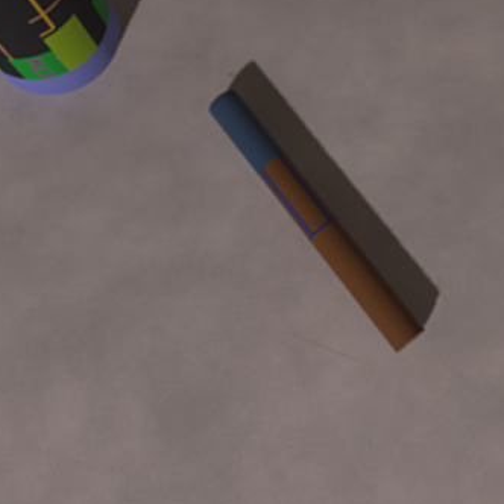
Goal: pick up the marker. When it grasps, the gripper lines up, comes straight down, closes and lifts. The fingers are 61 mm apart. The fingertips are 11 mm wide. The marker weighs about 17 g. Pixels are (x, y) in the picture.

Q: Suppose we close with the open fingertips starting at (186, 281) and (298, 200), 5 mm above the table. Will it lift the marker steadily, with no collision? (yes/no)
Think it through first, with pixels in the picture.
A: Way in: a finger hits the marker at (303, 201).
Answer: no
